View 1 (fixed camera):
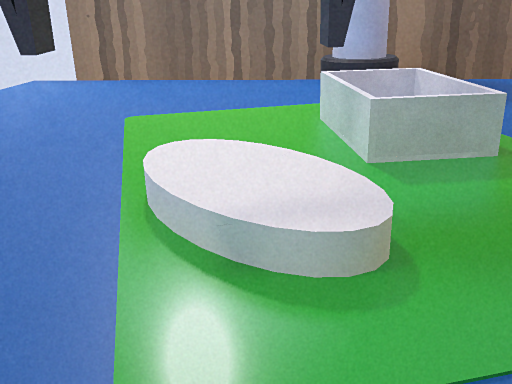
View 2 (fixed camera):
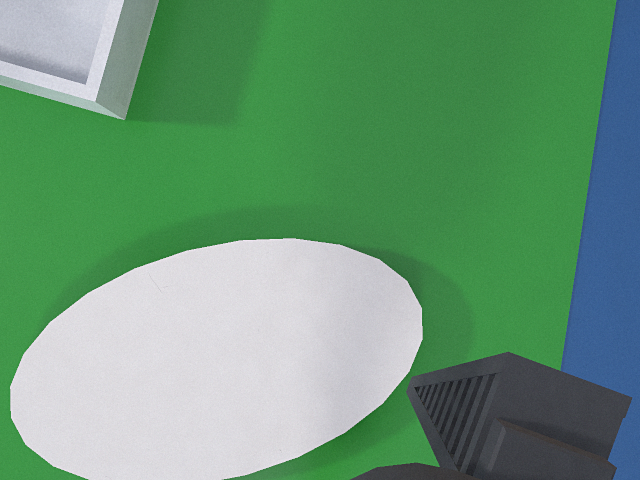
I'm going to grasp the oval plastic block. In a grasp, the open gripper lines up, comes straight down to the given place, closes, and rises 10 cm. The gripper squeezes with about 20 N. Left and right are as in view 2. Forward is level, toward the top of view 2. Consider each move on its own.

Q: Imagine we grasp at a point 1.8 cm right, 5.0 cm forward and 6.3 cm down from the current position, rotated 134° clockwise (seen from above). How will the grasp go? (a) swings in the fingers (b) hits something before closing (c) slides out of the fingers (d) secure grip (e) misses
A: c

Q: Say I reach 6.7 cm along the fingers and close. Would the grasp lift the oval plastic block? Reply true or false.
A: false

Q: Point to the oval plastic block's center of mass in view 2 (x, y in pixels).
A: (219, 358)

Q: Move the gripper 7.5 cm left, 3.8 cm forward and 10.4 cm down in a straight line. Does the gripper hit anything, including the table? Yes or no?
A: Yes

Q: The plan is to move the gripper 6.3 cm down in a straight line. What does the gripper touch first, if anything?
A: The oval plastic block
